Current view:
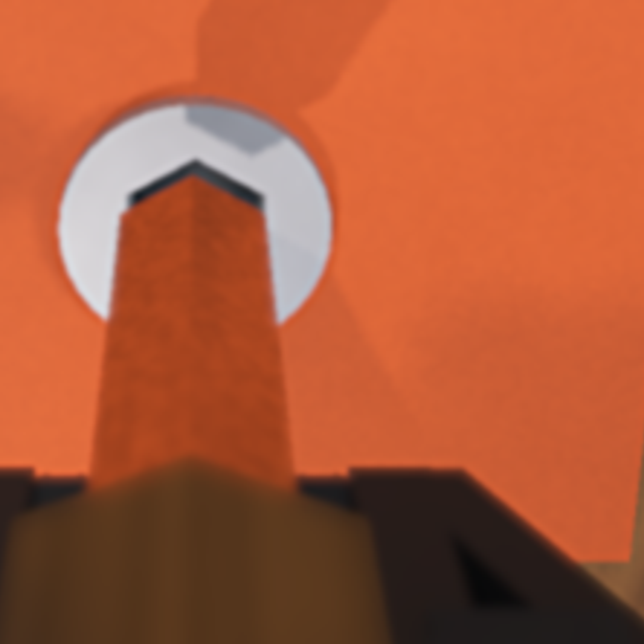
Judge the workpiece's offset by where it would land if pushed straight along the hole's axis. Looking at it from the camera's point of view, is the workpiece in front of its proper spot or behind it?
front

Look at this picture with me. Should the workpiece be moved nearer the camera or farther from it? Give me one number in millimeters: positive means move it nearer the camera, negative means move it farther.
-3.4 mm
